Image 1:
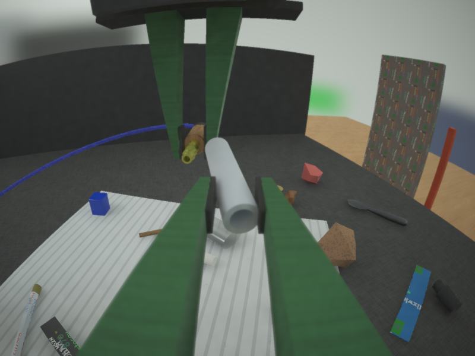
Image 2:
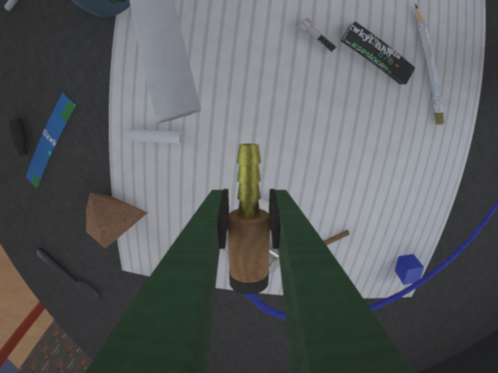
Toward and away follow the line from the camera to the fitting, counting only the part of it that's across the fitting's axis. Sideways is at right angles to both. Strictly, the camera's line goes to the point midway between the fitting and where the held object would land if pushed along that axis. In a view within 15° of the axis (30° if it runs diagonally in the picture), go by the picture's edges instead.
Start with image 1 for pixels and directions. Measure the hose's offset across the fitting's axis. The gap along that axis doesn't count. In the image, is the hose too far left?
No

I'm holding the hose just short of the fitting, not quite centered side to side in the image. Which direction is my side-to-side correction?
Leftward.

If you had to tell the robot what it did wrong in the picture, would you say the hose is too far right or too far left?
I'd say it's too far right.

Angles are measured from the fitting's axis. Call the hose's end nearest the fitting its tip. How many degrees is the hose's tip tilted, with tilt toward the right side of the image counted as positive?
-14°

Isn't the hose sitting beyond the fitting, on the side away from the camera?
No

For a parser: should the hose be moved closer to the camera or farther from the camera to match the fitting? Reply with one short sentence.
It should be moved farther from the camera.
